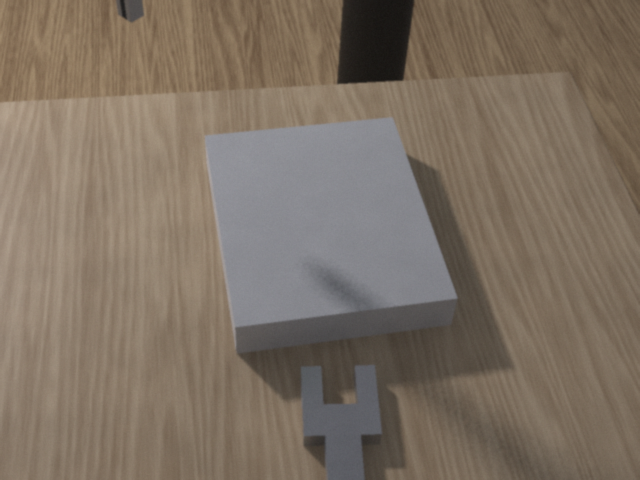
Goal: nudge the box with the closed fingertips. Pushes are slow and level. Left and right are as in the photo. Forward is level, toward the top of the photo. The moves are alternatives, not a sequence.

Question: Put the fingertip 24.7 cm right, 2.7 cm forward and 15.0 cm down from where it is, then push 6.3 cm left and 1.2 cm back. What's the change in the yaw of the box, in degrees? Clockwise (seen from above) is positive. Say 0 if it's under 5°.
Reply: -11

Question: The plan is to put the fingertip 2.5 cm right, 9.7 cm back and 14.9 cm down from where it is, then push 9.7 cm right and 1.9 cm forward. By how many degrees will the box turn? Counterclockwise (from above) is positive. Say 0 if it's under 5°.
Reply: 0

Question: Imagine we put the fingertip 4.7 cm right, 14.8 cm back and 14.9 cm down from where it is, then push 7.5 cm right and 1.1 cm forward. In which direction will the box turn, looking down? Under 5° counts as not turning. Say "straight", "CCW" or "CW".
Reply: CCW

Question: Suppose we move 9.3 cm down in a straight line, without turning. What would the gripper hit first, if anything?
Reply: Nothing

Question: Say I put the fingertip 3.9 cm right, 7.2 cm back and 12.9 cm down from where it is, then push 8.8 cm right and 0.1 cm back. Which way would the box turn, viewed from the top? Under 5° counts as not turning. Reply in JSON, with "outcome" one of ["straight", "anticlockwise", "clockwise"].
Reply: {"outcome": "straight"}

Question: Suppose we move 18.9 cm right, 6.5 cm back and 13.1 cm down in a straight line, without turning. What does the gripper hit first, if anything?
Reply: The box
